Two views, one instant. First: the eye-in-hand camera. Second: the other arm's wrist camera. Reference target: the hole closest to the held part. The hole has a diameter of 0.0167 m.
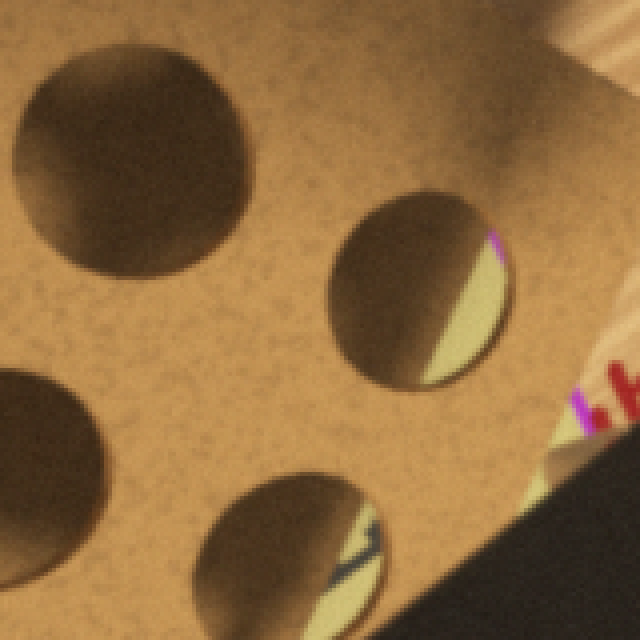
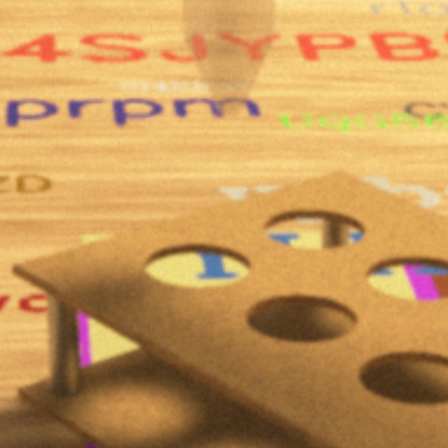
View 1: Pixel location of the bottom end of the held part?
(560, 466)
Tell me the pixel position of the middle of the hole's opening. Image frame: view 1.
(425, 293)
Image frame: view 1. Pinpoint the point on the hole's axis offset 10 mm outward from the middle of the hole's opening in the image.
(493, 324)
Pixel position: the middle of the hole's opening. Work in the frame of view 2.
(197, 264)
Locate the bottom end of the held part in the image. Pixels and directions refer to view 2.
(230, 112)
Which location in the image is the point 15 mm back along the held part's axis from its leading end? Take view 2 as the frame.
(228, 16)
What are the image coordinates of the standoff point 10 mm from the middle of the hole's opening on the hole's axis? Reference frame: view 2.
(197, 204)
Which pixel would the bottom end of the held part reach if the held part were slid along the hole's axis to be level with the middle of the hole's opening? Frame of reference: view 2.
(228, 250)
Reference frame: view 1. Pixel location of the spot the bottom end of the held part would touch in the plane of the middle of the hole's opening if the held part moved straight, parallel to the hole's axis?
(400, 382)
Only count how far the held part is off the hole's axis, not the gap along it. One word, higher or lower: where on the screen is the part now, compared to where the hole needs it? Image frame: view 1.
lower
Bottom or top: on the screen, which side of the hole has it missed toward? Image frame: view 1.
bottom
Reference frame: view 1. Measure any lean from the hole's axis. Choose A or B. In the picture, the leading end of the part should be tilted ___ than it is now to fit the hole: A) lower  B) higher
B
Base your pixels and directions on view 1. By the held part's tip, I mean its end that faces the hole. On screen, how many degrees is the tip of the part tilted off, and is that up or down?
4°, down
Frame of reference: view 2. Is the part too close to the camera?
No.
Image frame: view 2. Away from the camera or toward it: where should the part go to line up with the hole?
Toward it
